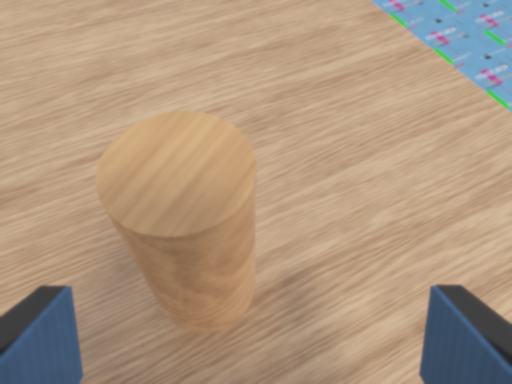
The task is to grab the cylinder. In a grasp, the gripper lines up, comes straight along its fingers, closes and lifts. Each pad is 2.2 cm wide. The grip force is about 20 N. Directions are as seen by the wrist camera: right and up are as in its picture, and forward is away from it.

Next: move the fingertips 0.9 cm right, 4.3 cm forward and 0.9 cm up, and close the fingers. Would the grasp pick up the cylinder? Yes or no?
No

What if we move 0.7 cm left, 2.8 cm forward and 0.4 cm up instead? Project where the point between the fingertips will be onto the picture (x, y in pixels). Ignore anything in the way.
(227, 281)

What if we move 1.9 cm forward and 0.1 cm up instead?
(252, 302)

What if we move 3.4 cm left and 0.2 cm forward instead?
(99, 328)

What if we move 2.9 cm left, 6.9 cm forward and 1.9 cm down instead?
(178, 316)
